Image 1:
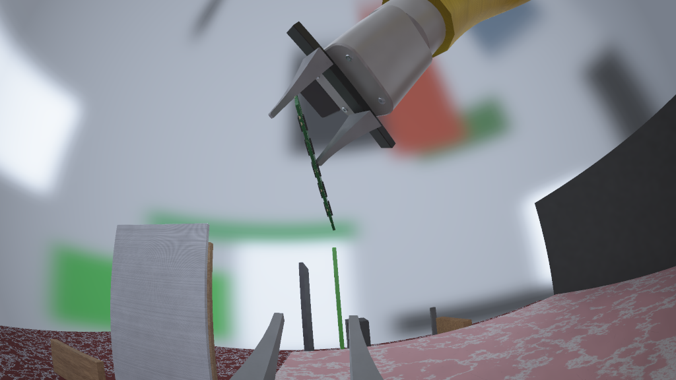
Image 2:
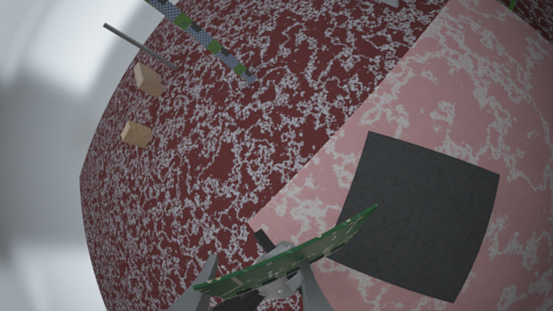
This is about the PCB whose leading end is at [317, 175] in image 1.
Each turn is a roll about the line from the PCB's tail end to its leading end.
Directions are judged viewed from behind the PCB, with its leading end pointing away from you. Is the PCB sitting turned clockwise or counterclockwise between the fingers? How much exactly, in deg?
25.3° counterclockwise
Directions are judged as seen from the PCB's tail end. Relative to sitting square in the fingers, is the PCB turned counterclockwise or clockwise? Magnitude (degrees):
25.3° counterclockwise
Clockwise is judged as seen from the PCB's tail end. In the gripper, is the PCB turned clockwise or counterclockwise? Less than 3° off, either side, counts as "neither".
counterclockwise
